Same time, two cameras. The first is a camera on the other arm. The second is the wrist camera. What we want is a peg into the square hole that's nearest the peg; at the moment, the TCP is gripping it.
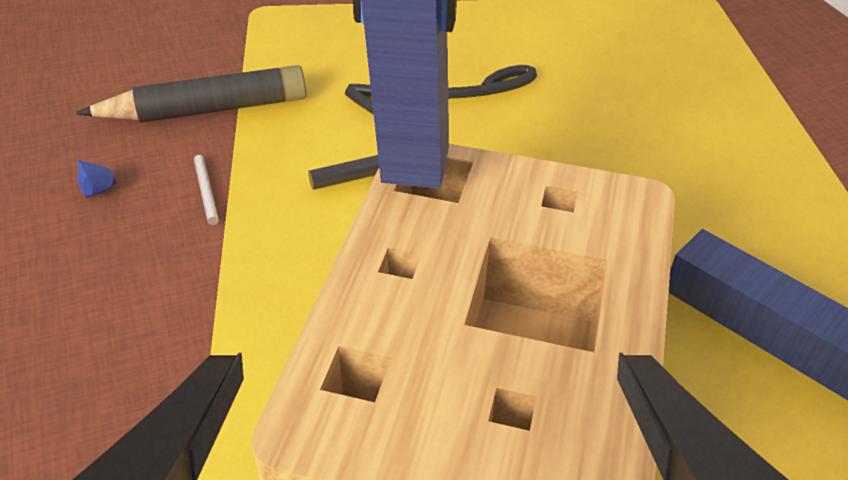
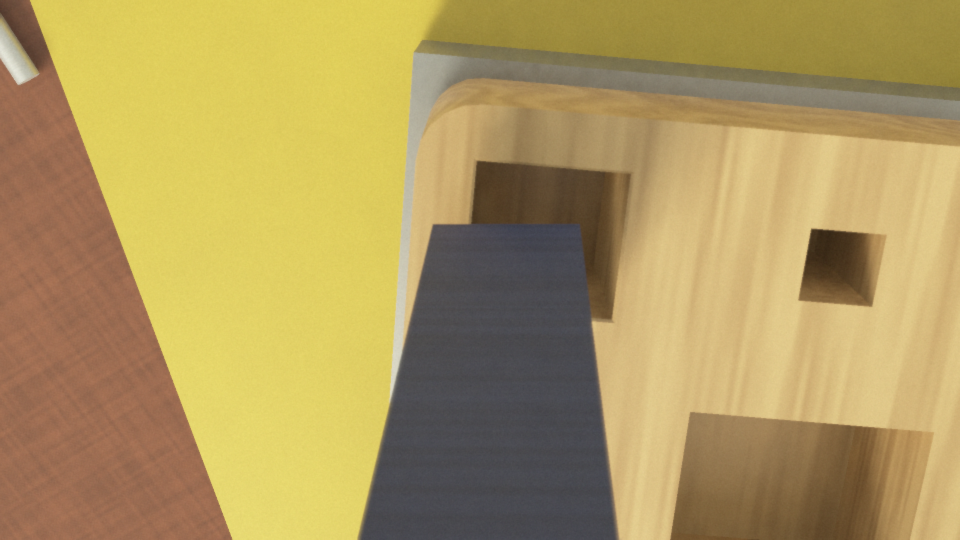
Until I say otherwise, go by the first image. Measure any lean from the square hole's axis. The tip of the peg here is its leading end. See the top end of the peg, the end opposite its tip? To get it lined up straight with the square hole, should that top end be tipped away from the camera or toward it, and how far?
Away from the camera, 5 degrees.
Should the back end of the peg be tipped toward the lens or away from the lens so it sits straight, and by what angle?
Away from the lens, 5°
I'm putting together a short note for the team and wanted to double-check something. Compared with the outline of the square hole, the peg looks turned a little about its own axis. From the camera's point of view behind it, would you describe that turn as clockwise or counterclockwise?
Counterclockwise
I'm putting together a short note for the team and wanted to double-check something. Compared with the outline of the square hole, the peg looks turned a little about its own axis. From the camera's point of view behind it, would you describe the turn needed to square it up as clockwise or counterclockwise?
Clockwise
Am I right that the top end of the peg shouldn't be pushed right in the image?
No
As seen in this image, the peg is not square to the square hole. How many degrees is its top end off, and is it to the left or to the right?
3 degrees, to the left
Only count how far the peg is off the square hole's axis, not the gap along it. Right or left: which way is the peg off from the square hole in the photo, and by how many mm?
Left, 7 mm
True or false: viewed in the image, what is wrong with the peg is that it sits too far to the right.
False
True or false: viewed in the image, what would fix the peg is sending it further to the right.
True
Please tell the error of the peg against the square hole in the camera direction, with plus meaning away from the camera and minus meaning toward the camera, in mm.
-4 mm
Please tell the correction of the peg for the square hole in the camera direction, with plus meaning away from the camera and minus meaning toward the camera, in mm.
+4 mm
